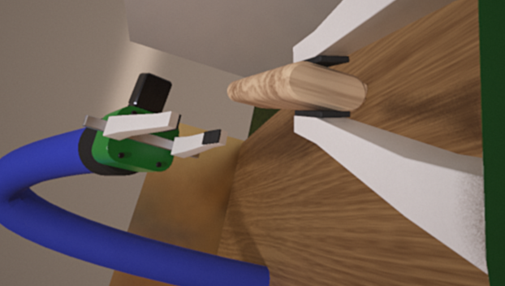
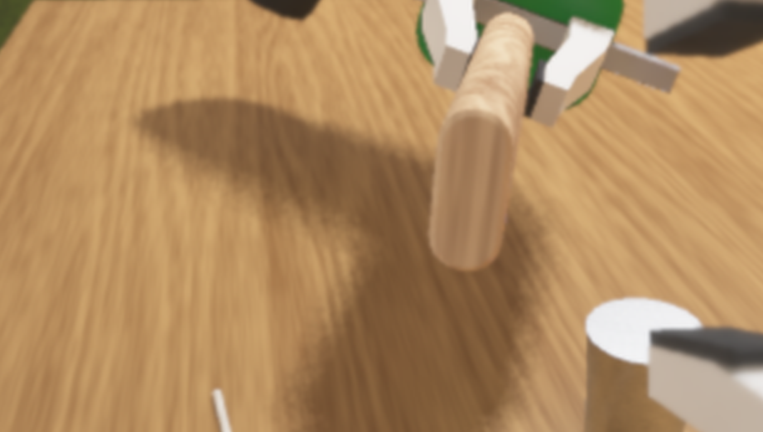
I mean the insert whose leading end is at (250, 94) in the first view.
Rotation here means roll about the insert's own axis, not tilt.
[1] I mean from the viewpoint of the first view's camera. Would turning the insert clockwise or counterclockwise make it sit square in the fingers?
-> counterclockwise

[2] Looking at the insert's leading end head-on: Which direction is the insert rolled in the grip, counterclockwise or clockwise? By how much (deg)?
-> 14° counterclockwise

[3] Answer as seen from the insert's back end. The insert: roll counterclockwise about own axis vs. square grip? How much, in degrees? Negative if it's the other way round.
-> -14
